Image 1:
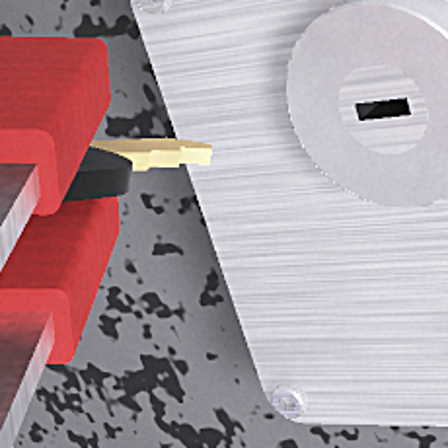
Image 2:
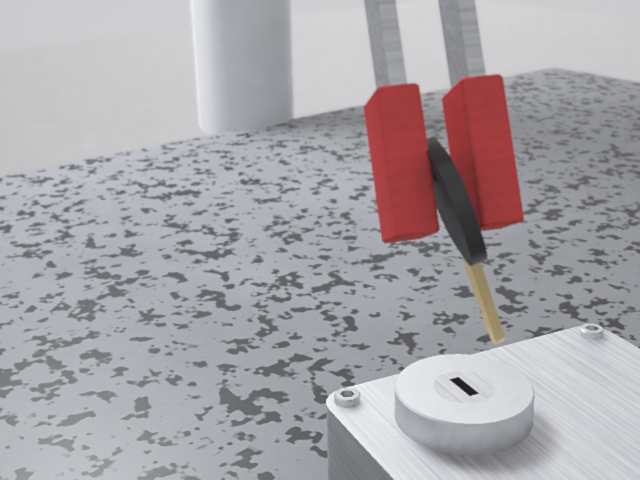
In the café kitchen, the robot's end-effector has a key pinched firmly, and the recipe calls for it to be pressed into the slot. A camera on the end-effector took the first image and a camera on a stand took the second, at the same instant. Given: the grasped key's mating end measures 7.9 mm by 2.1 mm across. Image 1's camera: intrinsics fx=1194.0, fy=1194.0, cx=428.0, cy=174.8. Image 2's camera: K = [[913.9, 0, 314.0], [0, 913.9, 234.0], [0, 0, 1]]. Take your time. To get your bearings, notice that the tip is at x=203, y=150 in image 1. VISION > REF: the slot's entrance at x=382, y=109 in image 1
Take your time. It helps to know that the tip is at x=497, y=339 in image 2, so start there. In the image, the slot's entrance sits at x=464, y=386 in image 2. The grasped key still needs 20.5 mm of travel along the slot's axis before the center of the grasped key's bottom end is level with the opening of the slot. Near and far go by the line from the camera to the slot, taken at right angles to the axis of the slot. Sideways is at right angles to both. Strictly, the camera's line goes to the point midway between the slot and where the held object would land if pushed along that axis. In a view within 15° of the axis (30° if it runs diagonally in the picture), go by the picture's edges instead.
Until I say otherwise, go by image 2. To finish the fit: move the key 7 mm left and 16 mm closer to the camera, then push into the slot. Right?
Not yet. That move goes the wrong way. Tilt the key's back end 17° right and 13° farther from the camera, pivoting on its tip. Twist it 17° counterclockwise, as seen from its back end. Move the key 7 mm left and 16 mm farther from the camera. Then guide it straight in.
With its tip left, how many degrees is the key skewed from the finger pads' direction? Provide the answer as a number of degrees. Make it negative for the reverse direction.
-17
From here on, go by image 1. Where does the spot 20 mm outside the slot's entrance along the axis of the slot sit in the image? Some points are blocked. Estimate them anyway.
x=319, y=166
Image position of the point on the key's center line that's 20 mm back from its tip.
x=100, y=156
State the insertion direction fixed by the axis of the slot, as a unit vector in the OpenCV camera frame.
[0.37, -0.41, 0.83]
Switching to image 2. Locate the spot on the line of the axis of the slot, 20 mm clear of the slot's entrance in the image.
x=467, y=307
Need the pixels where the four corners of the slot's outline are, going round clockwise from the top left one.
x=448, y=379, x=458, y=376, x=479, y=393, x=469, y=396
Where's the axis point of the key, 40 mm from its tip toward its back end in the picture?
x=442, y=174
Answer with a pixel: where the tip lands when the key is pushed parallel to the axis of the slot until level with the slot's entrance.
x=492, y=426
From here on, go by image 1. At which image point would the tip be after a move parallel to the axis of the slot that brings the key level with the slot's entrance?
x=277, y=95
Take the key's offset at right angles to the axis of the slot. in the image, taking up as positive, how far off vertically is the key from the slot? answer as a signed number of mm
+11 mm
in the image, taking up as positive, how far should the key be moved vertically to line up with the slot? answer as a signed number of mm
-11 mm
